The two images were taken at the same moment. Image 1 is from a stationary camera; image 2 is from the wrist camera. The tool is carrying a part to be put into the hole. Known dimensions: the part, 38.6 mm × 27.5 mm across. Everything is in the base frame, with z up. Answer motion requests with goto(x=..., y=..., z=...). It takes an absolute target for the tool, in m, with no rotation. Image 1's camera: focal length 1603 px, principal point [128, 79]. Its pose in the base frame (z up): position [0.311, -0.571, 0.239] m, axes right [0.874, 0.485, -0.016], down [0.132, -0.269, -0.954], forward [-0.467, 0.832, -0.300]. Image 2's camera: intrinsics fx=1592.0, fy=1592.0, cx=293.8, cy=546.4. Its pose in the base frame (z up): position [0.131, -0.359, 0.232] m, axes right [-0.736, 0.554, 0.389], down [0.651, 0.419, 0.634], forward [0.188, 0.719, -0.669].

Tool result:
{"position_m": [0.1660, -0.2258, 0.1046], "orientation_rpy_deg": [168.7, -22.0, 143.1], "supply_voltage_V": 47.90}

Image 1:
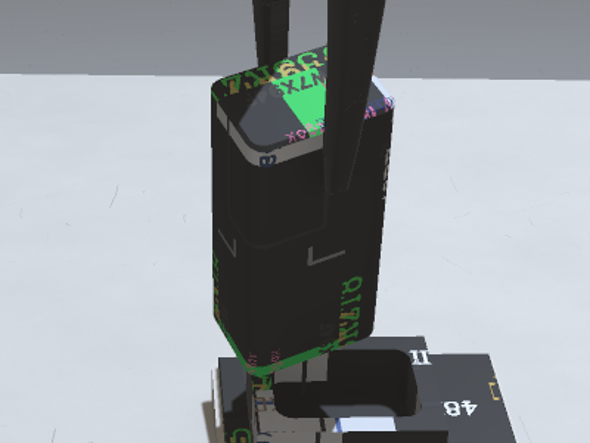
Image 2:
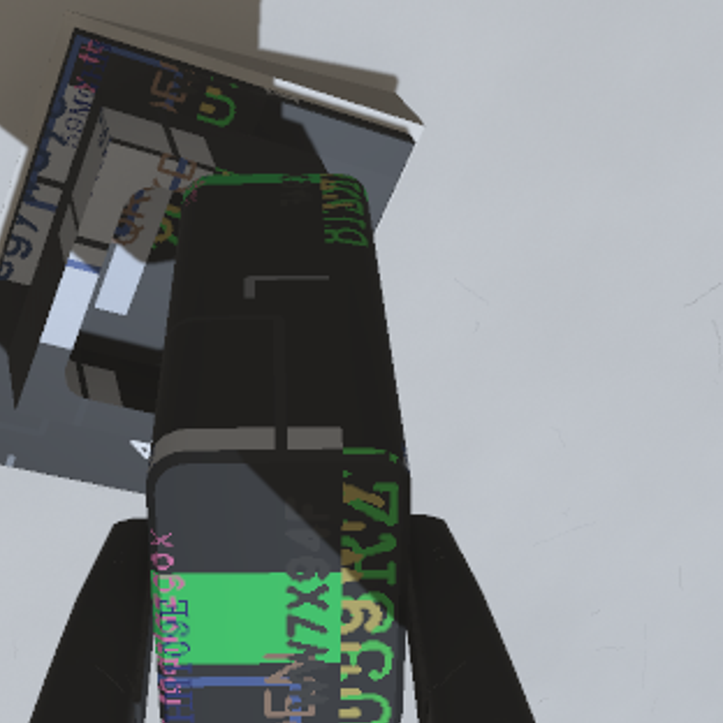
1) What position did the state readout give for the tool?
[0.1660, -0.2258, 0.1046]
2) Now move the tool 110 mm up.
goto(x=0.1660, y=-0.2258, z=0.2146)
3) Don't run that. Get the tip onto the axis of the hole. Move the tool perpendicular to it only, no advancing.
goto(x=0.1823, y=-0.2271, z=0.1027)
